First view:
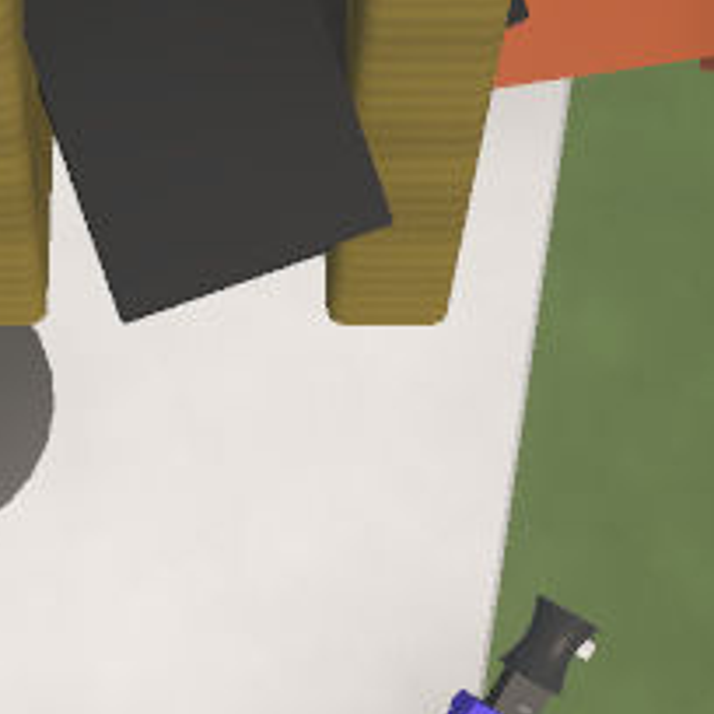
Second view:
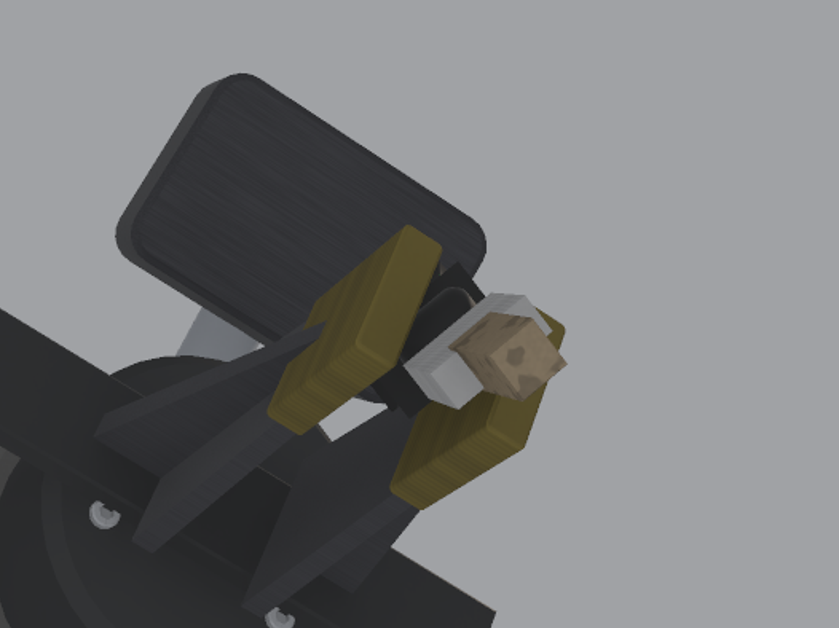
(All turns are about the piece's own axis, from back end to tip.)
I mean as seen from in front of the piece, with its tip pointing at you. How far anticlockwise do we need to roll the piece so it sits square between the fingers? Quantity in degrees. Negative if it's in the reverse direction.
19.5
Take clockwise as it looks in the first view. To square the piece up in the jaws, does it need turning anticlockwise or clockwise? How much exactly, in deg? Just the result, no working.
Clockwise, 19.5°
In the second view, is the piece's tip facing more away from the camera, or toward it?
Toward
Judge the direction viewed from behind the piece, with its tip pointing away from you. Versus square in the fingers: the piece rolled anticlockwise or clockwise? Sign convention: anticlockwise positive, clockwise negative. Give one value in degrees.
19.5
